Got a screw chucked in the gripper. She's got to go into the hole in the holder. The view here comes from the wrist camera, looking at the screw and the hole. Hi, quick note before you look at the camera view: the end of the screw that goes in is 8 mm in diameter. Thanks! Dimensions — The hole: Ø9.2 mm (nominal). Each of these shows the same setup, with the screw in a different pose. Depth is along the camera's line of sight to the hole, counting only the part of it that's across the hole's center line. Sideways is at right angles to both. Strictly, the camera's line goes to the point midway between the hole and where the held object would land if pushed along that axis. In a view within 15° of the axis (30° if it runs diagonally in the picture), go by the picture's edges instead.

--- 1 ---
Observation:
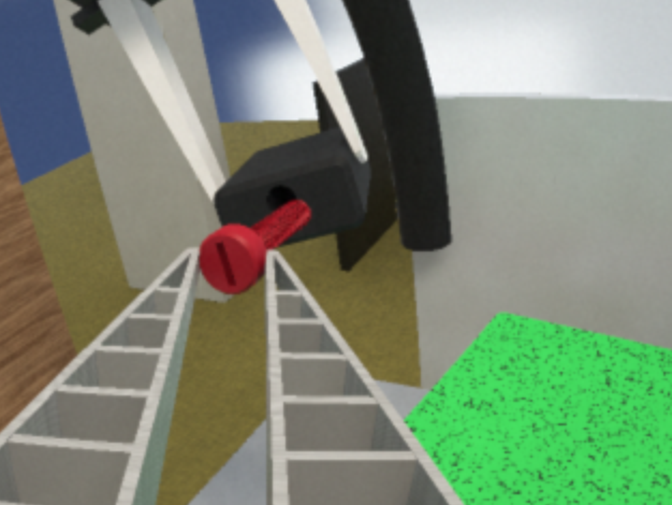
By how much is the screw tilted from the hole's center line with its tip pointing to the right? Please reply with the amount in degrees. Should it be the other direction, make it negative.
+12

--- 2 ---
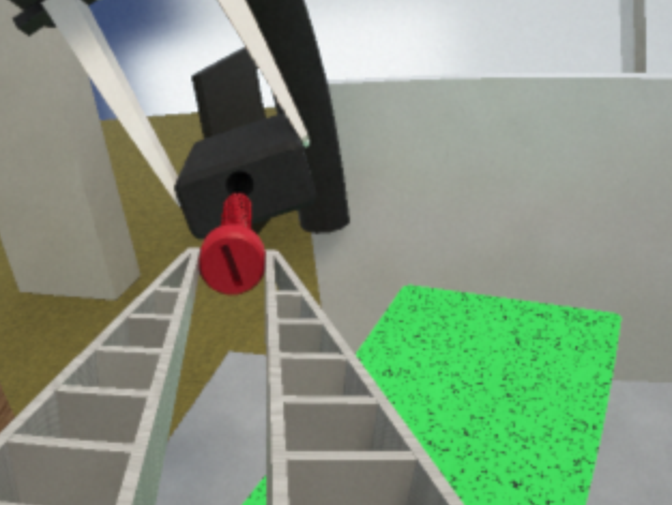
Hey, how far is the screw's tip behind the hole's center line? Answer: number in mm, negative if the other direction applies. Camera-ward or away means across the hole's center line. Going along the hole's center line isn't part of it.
0
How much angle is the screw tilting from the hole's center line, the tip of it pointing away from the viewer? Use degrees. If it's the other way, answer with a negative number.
0
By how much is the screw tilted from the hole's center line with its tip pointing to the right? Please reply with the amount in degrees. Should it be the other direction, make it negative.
0

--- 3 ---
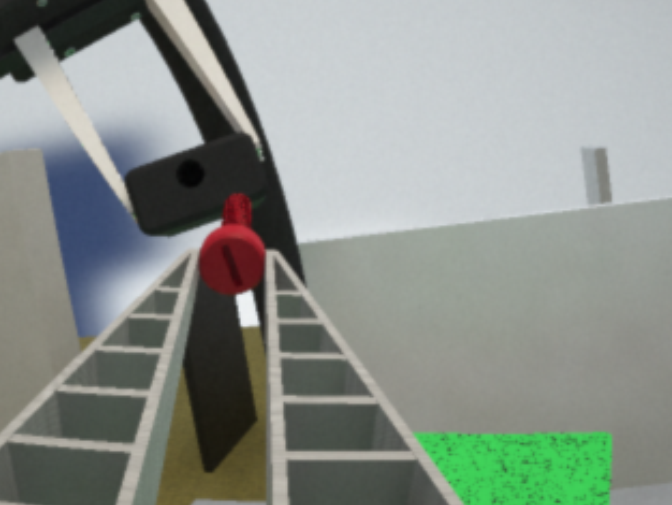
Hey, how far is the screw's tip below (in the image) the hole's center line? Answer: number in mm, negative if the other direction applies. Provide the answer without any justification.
+11
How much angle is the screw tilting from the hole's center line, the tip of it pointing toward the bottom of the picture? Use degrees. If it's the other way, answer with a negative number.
-20
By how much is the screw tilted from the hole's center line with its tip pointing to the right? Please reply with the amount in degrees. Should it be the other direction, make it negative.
+2

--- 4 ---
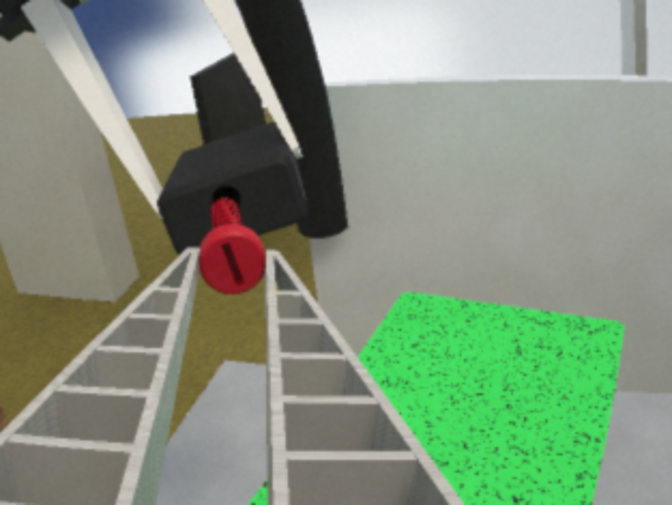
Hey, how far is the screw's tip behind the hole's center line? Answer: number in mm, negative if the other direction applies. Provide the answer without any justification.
0
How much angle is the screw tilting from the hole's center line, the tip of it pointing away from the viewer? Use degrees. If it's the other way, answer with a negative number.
+3
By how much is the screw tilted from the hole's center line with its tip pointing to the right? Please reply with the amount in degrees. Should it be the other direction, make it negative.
-5

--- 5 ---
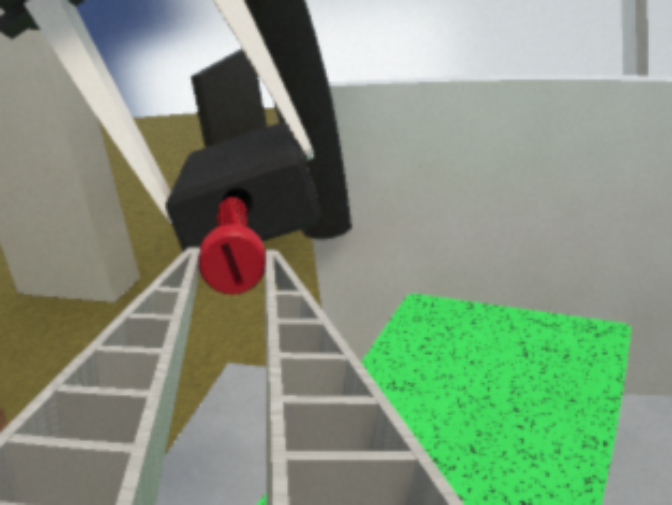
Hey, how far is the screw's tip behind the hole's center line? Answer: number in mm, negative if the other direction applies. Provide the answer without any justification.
+1
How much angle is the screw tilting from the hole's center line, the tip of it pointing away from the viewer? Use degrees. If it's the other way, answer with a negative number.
+2
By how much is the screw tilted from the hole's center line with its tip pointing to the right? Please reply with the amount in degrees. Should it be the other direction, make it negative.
-2

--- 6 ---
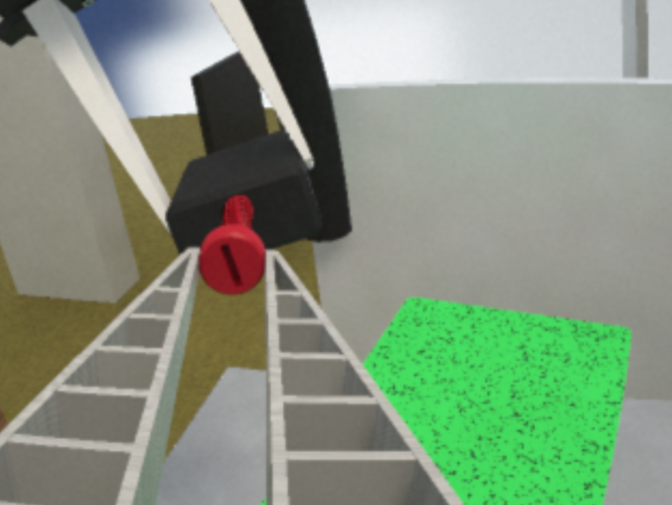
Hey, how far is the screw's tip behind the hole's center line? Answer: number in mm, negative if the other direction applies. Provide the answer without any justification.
-3
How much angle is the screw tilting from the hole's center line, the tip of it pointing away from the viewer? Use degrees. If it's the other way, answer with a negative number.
+1
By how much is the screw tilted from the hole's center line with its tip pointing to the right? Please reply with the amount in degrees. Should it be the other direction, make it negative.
0

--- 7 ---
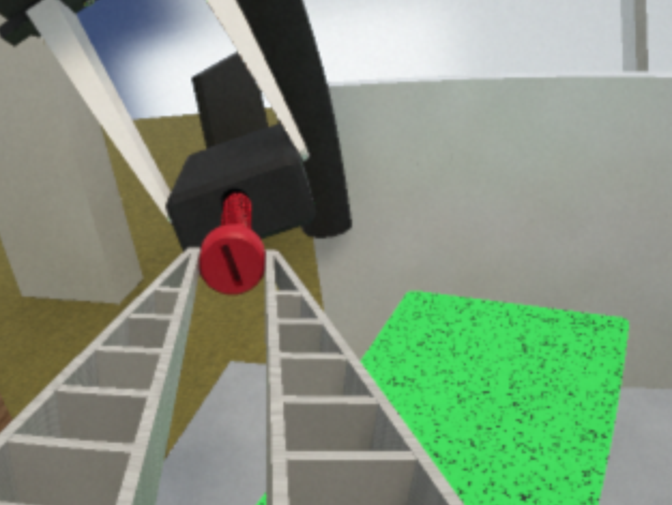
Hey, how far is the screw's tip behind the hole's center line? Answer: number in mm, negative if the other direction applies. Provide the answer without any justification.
-2
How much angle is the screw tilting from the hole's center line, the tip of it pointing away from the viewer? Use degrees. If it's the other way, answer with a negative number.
0
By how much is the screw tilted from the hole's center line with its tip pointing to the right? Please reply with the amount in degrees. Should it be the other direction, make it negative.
0

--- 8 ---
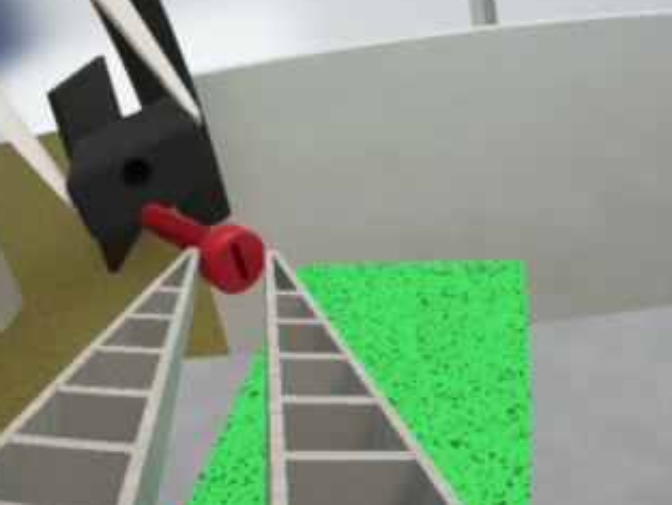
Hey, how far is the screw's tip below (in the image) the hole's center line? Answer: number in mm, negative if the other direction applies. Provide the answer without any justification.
+10
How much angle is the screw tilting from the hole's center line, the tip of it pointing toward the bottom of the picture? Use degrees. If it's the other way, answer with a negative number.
+1
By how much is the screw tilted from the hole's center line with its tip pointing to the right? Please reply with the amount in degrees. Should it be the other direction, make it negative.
-21
